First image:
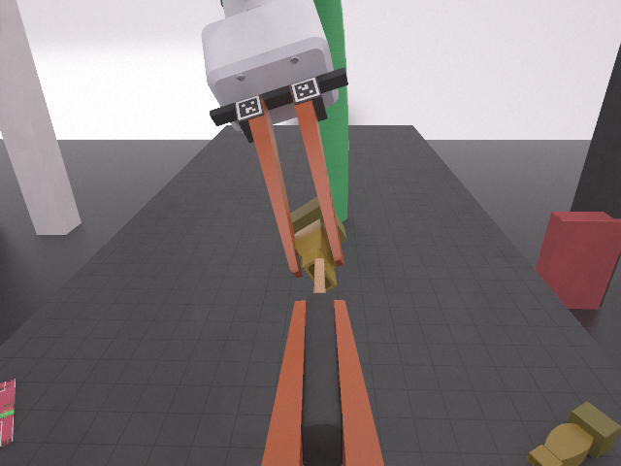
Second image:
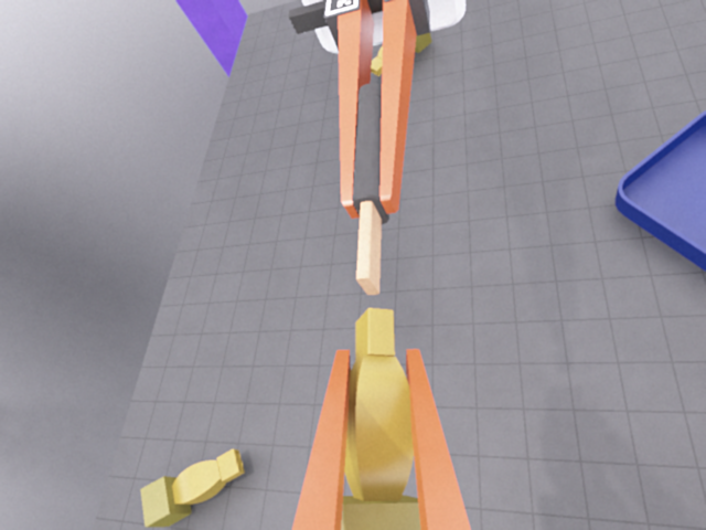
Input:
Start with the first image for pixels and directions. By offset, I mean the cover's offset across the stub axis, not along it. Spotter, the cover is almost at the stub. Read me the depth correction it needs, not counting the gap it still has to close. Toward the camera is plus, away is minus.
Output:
+7.6 mm
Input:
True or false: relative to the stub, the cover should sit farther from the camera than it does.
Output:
False
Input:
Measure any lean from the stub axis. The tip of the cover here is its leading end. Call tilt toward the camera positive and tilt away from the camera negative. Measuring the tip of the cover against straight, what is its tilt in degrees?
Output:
+5°
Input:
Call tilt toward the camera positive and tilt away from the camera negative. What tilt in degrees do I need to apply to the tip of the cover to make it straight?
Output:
-5°
